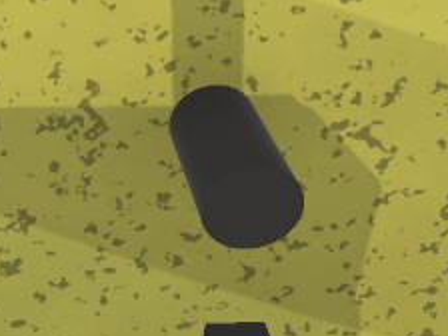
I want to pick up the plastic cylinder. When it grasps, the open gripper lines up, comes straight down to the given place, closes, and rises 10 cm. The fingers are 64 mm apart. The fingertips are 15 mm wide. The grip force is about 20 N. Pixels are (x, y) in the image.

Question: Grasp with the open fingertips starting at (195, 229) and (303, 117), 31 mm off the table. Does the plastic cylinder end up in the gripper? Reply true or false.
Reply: true
